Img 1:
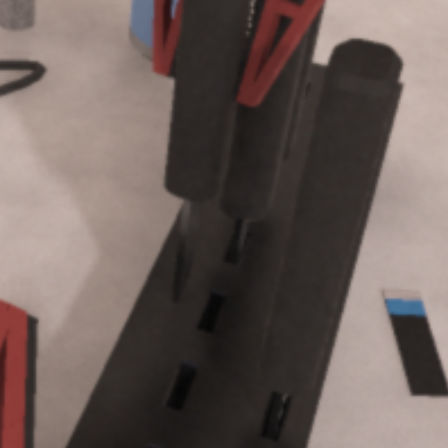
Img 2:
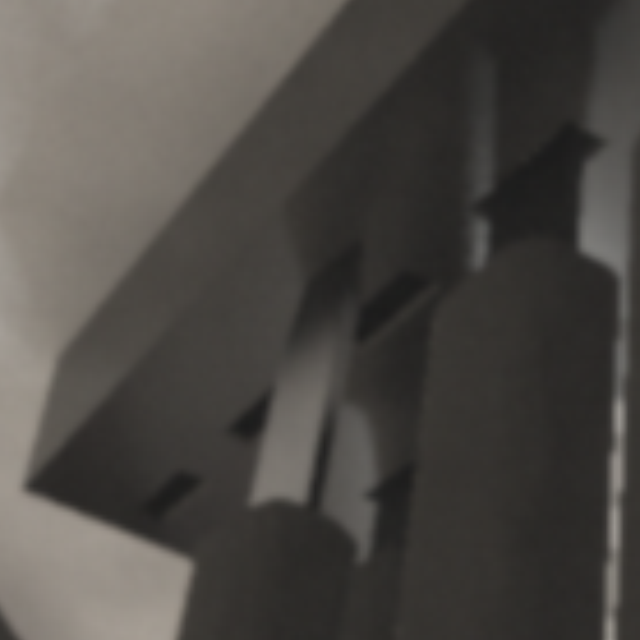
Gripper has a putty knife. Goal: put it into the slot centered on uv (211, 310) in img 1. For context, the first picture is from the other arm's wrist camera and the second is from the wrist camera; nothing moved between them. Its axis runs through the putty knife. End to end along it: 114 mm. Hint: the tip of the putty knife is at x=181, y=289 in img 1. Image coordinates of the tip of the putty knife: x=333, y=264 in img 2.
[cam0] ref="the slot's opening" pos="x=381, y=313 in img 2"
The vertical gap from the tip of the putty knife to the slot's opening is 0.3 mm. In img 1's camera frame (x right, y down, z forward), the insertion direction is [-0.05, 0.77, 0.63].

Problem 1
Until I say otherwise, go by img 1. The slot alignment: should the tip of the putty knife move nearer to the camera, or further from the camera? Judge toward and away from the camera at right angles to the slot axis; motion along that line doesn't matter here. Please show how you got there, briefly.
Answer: Img 1: tip at x=181, y=289, slot at x=211, y=310
Img 2: tip at x=333, y=264, slot at x=381, y=313
Let g be the gap along the axis, d the offset away from img 1's camera, and s the offset to the right in img 1
s ≈ -8.3 mm
In img 1 it looks 3.7 mm out along the axis: 0.73 g + 0.69 d + 0.01 s = 3.7
In img 2 it looks -4.6 mm out along the axis: 0.78 g - 0.59 d + 0.22 s = -4.6
Solving: g = 0.3 mm, d = 5.1 mm
Answer: nearer

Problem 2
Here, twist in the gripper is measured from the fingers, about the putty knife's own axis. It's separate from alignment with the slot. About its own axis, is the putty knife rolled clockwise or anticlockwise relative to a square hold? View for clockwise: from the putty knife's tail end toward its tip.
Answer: anticlockwise

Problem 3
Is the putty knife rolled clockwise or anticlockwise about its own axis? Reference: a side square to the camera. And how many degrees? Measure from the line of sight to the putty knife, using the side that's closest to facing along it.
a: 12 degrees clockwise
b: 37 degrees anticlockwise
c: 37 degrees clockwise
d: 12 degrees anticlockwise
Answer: a

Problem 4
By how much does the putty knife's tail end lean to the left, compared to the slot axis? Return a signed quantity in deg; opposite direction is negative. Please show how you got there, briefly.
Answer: Tip at x=181, y=289
50 mm back along its center line: x=201, y=129
If it were straight, that would be at x=207, y=127
The difference has a component of 4.4 px to the left
At about 4.5 px/mm, that's 4.4 / 4.5 = 1.0 mm
Its tail end leans asin(1.0 / 50) = 1° that way, so its tip points to the right
Answer: 1

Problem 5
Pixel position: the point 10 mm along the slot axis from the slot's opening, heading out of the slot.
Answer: x=217, y=280

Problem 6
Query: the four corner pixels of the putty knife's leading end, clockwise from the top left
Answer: x=185, y=275, x=189, y=276, x=177, y=303, x=173, y=302

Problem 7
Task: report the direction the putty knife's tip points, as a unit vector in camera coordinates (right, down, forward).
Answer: [-0.03, 0.76, 0.65]

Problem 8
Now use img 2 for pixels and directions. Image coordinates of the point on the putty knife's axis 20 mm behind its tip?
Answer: x=303, y=413

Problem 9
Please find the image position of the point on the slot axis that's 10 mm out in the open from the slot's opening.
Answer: x=371, y=383

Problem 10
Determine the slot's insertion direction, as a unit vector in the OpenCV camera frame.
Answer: [0.22, -0.85, 0.48]

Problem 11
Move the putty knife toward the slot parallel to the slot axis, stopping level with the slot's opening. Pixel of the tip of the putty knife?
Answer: x=333, y=262

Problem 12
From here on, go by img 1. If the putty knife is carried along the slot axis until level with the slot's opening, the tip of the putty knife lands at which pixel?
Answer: x=181, y=290
